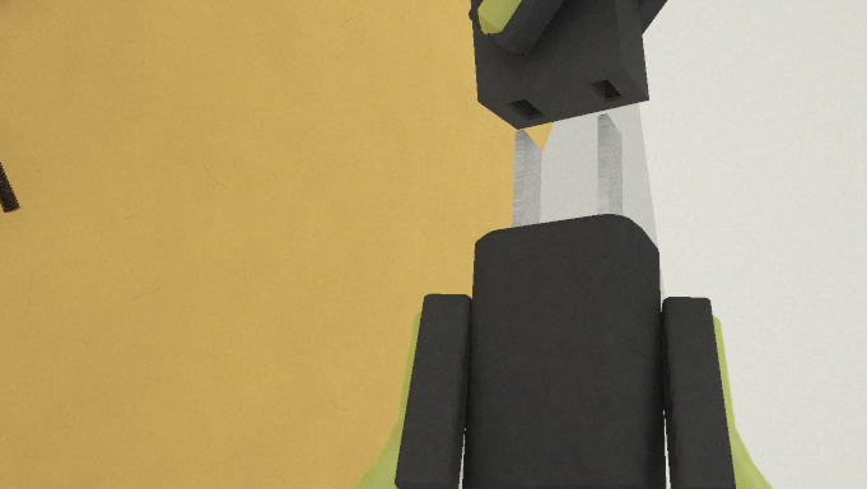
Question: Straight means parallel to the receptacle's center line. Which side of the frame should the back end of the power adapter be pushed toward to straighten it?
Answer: Right
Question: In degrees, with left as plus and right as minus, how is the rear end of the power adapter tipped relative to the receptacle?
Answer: +5°
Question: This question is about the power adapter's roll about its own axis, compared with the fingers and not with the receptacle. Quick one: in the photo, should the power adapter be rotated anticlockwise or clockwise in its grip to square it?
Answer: It should be rotated clockwise in its grip.
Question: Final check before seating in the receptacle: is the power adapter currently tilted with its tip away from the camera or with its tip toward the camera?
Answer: It is tilted with its tip 10° away from the camera.
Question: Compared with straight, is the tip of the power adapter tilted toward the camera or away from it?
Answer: The tip is tilted 10° away from the camera.
